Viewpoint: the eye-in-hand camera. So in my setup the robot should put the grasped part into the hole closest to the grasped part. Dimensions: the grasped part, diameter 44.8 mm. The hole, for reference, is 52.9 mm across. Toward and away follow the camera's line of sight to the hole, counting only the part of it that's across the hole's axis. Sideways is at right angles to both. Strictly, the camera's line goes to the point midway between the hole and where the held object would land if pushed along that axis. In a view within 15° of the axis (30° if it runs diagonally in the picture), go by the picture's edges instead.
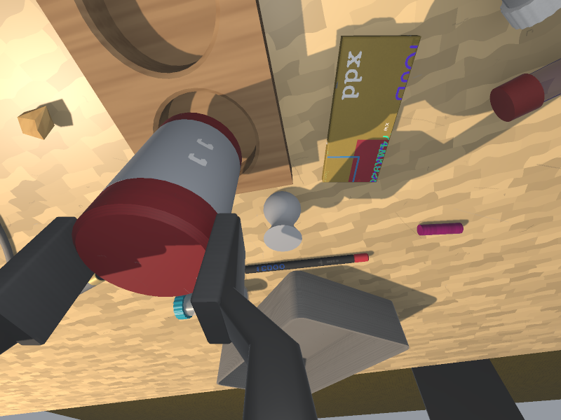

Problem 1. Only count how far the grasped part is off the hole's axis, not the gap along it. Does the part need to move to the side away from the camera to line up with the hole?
No
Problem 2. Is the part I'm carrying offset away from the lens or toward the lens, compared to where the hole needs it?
It's offset away from the lens.
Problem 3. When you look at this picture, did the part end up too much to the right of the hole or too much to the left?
left
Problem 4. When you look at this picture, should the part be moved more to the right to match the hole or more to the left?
right
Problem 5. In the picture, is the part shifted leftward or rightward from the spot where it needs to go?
It's shifted leftward.
